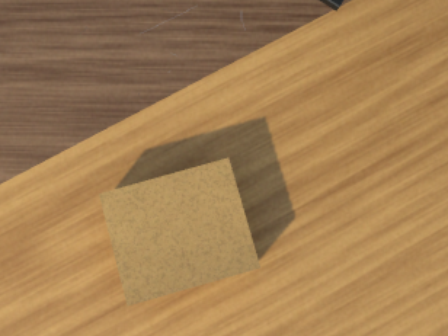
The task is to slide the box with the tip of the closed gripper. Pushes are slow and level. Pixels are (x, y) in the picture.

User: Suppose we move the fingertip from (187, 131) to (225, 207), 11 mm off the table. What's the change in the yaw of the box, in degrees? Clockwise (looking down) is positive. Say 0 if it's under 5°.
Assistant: 41
